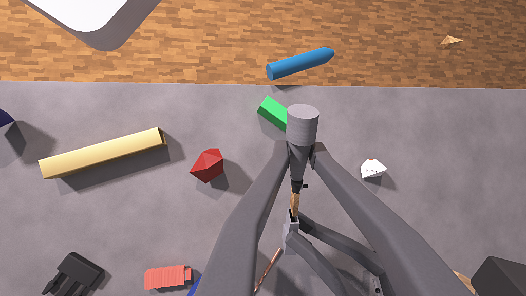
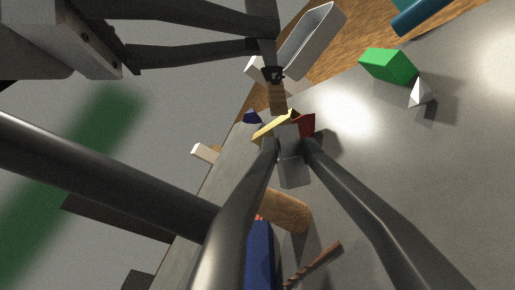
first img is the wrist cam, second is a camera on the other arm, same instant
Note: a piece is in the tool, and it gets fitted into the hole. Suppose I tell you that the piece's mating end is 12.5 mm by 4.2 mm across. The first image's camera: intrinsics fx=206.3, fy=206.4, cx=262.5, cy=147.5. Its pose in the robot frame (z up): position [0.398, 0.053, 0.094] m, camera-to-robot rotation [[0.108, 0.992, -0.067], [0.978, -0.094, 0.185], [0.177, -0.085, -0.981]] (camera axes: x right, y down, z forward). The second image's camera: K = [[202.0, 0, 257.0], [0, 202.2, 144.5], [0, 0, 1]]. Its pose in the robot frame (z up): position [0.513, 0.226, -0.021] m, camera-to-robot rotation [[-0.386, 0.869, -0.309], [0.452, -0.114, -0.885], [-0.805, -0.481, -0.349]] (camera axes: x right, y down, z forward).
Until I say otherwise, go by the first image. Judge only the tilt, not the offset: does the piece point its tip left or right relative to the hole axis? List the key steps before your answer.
Tip at [293, 210]
50 mm back along its center line: [298, 161]
If it were straight, that would be at [300, 162]
The difference has a component of 2.4 px left
At about 1.42 px/mm, that's 2.4 / 1.42 = 1.7 mm
Its back end leans asin(1.7 / 50) = 2° that way, so its tip points right
So: right
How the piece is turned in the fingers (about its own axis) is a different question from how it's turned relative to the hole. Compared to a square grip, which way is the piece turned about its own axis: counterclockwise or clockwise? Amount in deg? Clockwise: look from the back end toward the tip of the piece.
counterclockwise, 6 degrees
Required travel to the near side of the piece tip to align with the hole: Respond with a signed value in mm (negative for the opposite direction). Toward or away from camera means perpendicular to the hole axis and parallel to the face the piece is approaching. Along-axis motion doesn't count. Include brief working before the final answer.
The first image: tip at [293, 210], hole at [293, 215]
The second image: tip at [279, 115], hole at [284, 125]
Let g be the gap along the axis, d the offset away from the first image's camera, and s the offset to the right in the first image
s ≈ -0.2 mm
In the first image it looks 3.7 mm out along the axis: 0.65 g + 0.76 d = 3.7
In the second image it looks 8.3 mm out along the axis: 0.99 g - 0.02 d + 0.11 s = 8.3
Solving: g = 8.4 mm, d = -2.3 mm
So: -2.3
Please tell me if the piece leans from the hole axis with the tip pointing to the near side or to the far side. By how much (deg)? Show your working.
Tip at [293, 210]
50 mm back along its center line: [298, 161]
If it were straight, that would be at [300, 162]
The difference has a component of 0.5 px to the far side
At about 0.81 px/mm, that's 0.5 / 0.81 = 0.6 mm
Its back end leans asin(0.6 / 50) = 1° that way, so its tip points to the near side
So: near side, 1 degree
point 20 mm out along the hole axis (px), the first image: [295, 199]
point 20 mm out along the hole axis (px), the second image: [280, 98]
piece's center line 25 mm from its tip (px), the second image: [274, 82]
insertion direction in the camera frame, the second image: [0.17, 0.98, -0.04]
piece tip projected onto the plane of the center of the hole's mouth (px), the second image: [281, 126]
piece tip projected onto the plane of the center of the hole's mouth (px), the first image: [292, 217]
